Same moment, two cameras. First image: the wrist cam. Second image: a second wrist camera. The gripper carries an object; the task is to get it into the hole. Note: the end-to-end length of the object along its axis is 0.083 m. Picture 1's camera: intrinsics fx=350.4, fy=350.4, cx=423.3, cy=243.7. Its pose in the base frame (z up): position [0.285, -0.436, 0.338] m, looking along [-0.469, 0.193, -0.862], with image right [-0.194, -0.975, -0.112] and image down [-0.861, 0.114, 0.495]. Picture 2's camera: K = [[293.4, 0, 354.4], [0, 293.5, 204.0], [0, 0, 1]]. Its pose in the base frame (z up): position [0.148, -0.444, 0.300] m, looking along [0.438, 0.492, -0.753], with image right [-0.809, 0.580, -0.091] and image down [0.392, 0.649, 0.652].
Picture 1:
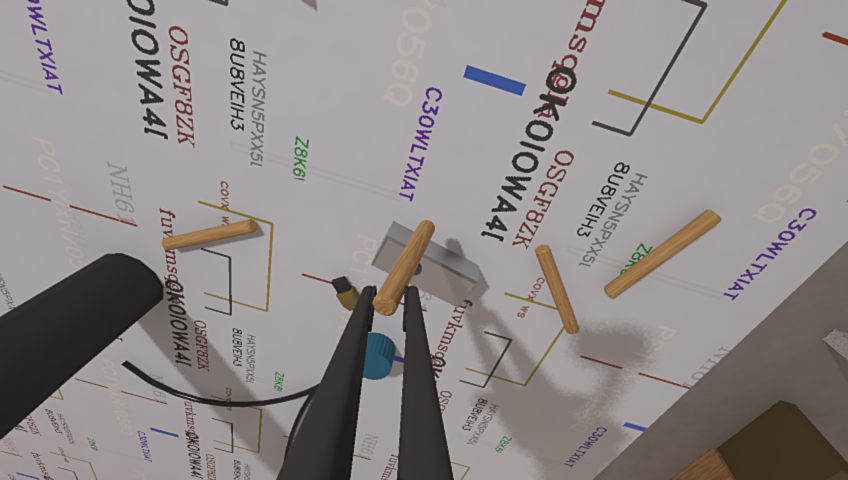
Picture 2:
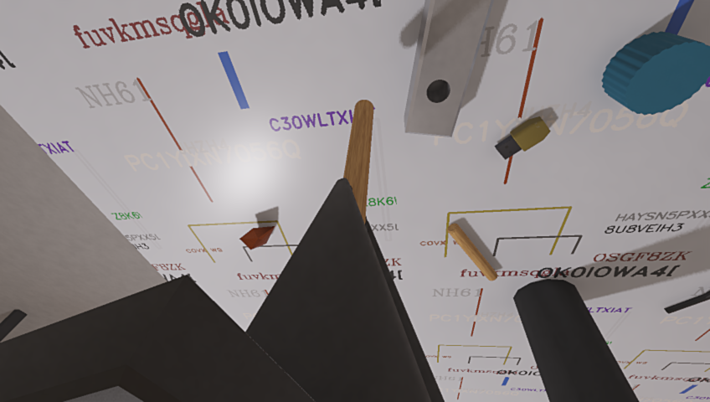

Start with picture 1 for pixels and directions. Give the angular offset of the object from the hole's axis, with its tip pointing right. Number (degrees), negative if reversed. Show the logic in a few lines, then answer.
Tip at (427, 226)
50 mm back along its center line: (405, 267)
If it were straight, that would be at (416, 272)
The difference has a component of 12.4 px left
At about 2.03 px/mm, that's 12.4 / 2.03 = 6.1 mm
Its tail end leans asin(6.1 / 50) = 7° that way, so its tip points right
=> 7
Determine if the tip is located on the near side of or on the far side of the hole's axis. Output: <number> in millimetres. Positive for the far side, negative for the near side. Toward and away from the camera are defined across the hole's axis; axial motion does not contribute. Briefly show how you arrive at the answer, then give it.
Picture 1: tip at (427, 226), hole at (413, 268)
Picture 2: tip at (364, 107), hole at (438, 91)
Let g be the gap along the axis, d the offset away from picture 1's camera, and s the offset to the right in picture 1
s ≈ 2.5 mm
In picture 1 it looks -26.8 mm out along the axis: 0.57 g + 0.82 d - 0.01 s = -26.8
In picture 2 it looks -37.6 mm across the axis (right is positive): 0.96 d + 0.26 s = -37.6
Solving: g = 10.3 mm, d = -39.8 mm
=> -39.8
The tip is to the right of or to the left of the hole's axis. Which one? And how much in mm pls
right, 2.5 mm
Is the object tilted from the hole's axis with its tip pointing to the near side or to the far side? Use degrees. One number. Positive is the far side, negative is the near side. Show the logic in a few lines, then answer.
If it were straight, the object would be seen about 28° from end-on
It's seen about 27° from end-on
Its tail end leans 28 - 27 = 1° to the near side, so its tip points to the far side
=> 1
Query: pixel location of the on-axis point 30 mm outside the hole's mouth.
(406, 294)
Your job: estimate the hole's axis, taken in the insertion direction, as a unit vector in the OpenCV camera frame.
[0.11, -0.49, 0.86]
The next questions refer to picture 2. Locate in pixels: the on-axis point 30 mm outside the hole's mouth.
(446, 114)
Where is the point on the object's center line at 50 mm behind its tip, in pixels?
(357, 168)
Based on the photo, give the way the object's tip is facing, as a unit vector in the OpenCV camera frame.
[0.08, -0.74, 0.67]
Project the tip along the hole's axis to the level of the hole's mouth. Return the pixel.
(365, 100)
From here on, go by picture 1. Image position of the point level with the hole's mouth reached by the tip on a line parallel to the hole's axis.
(428, 219)
